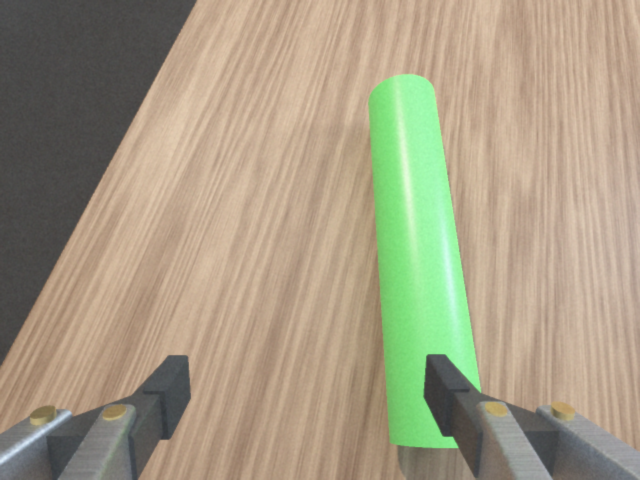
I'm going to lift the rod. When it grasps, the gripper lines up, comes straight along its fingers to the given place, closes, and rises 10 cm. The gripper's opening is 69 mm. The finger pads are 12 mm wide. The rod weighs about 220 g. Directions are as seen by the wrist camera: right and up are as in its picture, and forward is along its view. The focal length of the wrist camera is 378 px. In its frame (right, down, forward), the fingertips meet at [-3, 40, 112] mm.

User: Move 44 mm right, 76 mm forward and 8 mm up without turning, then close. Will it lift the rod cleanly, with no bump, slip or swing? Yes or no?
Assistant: Yes
